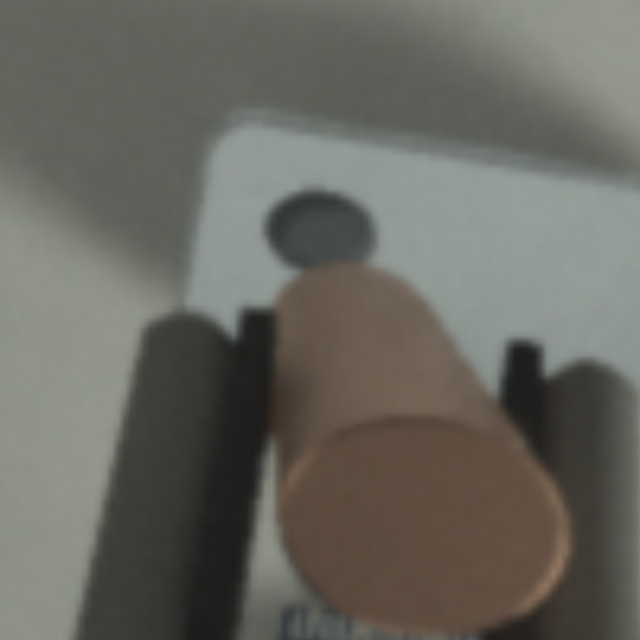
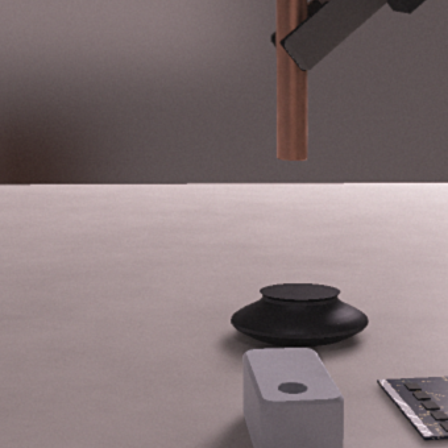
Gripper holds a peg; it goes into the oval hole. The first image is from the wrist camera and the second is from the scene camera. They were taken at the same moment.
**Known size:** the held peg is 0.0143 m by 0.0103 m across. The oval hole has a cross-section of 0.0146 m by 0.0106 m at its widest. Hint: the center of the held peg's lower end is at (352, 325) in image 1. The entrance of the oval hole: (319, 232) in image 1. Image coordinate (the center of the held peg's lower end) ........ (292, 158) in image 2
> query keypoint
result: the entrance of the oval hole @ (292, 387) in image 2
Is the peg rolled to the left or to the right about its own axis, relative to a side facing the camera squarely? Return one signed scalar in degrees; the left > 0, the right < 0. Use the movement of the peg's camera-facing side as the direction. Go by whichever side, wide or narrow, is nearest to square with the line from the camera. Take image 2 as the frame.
-10
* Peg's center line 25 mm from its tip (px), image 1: (370, 377)
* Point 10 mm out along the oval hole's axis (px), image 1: (322, 240)
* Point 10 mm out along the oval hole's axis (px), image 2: (292, 361)
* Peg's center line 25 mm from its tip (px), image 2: (292, 83)
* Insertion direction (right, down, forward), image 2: [-0.04, 0.96, 0.27]
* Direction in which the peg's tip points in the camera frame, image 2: [-0.04, 0.96, 0.27]
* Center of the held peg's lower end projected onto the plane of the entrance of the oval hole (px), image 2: (292, 387)
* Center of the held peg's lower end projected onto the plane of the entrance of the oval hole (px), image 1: (320, 231)
